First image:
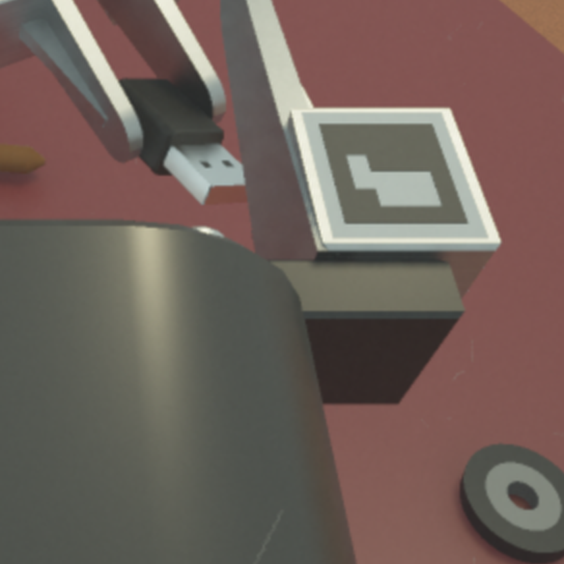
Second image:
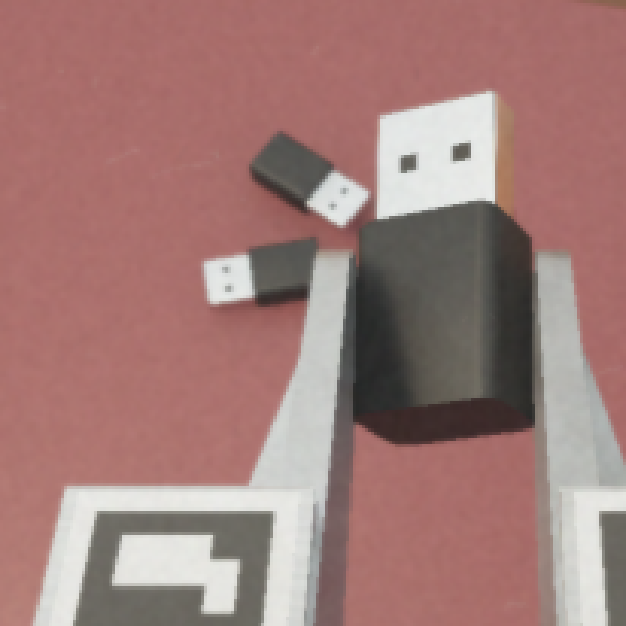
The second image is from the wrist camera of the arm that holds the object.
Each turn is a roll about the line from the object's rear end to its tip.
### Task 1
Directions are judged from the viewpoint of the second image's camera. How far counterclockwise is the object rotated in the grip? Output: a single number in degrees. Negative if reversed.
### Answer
25

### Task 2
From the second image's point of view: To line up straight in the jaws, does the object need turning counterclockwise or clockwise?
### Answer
clockwise

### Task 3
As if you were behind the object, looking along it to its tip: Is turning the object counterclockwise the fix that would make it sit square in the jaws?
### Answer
no

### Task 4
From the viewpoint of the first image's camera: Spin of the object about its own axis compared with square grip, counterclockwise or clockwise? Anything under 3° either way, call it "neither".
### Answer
clockwise
